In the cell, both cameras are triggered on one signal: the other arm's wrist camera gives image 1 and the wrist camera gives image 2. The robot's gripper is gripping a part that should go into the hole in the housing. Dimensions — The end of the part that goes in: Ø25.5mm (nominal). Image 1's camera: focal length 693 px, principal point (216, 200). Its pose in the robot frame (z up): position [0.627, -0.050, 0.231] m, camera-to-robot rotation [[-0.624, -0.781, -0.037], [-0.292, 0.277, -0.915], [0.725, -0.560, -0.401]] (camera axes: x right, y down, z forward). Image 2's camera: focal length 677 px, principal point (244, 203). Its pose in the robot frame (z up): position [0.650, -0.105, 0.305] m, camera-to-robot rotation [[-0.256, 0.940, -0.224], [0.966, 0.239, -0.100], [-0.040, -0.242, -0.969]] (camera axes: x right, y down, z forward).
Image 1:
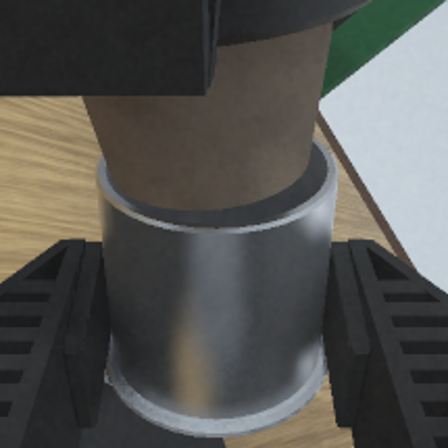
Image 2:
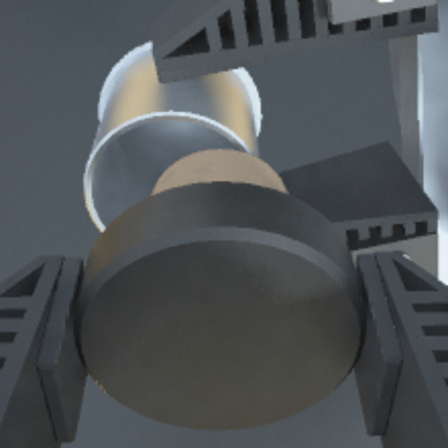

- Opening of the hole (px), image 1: (216, 161)
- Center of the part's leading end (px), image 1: (209, 158)
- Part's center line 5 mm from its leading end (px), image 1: (205, 115)
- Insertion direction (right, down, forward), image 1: [0.00, 0.85, 0.53]
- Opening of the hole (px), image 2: (174, 194)
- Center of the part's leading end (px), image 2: (220, 207)
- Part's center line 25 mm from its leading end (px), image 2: (221, 326)
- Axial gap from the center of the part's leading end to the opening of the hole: 5 mm
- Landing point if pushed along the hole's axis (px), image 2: (219, 191)
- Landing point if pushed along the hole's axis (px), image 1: (209, 194)
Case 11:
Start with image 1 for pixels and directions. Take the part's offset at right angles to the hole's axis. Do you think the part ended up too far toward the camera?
Yes
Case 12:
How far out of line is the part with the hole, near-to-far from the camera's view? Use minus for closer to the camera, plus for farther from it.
-7 mm
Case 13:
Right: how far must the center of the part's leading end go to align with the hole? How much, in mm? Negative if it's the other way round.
1
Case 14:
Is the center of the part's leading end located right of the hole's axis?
No
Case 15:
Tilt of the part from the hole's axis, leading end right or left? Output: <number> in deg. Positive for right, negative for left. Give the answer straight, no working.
4
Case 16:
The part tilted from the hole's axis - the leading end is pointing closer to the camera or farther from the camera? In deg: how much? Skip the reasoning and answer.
Closer, 1 deg
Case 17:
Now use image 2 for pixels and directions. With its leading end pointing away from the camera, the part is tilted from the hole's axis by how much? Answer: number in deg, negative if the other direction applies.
-4
